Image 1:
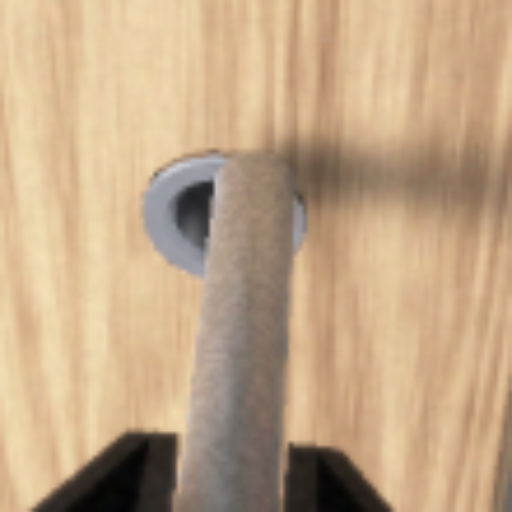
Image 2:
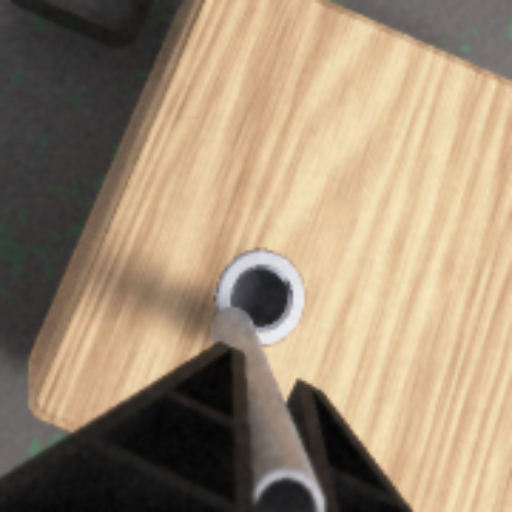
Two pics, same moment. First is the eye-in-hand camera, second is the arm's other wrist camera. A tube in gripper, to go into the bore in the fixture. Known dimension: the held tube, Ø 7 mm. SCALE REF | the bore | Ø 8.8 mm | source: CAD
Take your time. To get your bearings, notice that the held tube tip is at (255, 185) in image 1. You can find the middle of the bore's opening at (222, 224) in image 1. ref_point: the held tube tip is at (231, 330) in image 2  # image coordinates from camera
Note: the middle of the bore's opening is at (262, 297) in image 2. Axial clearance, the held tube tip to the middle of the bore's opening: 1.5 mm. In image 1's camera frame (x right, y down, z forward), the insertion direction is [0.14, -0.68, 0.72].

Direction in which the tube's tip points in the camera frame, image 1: [0.07, -0.59, 0.80]
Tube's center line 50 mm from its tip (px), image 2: (257, 415)
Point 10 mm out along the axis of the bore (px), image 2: (274, 302)
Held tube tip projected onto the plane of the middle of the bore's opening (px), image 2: (230, 329)
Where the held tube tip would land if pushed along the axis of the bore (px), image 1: (257, 174)

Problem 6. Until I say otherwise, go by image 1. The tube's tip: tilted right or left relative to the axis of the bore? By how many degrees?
Left, 2.8°

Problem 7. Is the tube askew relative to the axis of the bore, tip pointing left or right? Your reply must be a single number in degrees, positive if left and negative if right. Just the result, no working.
+2.8

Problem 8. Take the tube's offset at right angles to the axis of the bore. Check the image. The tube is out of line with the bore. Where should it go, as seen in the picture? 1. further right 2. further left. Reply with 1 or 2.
2

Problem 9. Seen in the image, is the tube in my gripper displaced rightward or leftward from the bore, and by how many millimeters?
Rightward, 2 mm

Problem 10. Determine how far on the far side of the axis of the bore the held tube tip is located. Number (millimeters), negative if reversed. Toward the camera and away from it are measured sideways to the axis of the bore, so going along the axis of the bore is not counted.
-7

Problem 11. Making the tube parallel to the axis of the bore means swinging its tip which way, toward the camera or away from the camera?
Toward

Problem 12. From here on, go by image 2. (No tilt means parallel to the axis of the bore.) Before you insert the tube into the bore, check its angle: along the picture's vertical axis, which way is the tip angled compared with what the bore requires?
Up

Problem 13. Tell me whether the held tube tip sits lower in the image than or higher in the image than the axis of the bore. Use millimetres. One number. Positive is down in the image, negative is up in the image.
+5

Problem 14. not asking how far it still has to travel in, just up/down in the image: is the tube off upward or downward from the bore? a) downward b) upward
a
